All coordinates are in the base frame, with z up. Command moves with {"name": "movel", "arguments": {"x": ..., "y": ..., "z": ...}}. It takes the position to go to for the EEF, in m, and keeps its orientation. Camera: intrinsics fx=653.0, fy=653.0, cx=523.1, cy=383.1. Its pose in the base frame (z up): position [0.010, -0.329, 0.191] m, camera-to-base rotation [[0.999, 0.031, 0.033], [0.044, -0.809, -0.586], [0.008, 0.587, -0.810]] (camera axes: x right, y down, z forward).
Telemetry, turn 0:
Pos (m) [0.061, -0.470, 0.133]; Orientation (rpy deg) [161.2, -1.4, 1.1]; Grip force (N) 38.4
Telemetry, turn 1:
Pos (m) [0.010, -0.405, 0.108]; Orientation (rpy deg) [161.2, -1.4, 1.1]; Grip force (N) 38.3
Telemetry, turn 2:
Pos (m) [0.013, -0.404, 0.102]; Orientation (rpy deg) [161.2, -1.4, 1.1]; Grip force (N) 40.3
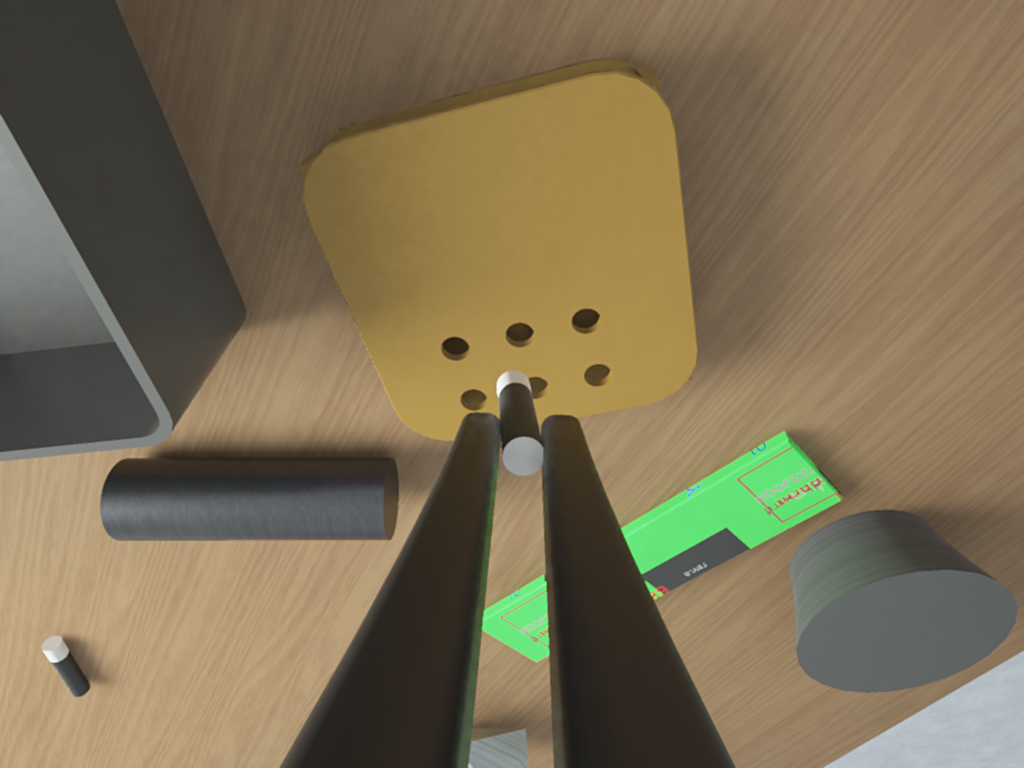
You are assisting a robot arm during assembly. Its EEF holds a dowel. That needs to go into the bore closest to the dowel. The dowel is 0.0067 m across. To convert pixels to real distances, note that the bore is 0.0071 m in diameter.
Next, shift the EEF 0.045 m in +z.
{"name": "movel", "arguments": {"x": 0.013, "y": -0.404, "z": 0.147}}
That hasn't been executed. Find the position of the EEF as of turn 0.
[0.061, -0.470, 0.133]
